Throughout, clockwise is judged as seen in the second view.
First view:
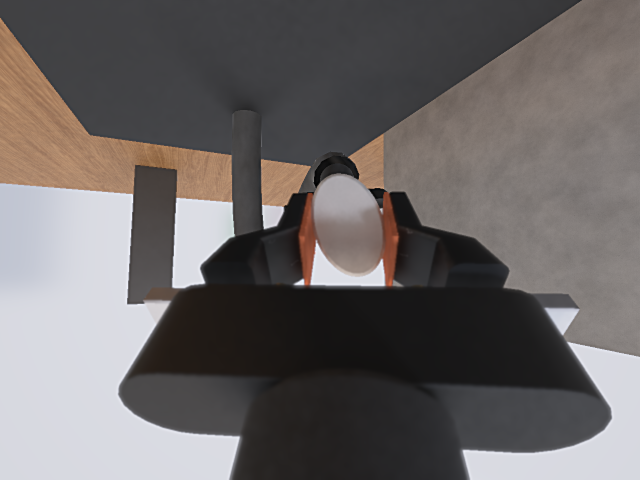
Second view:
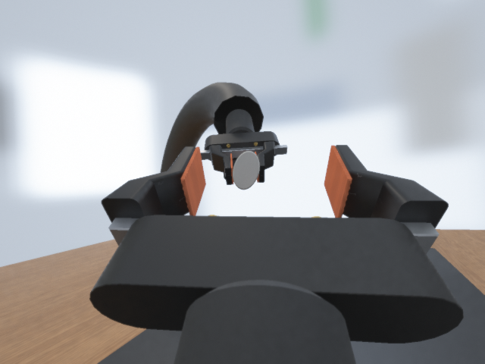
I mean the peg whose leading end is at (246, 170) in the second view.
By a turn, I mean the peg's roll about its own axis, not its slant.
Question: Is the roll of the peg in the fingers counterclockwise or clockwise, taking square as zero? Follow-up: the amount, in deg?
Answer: 18° clockwise
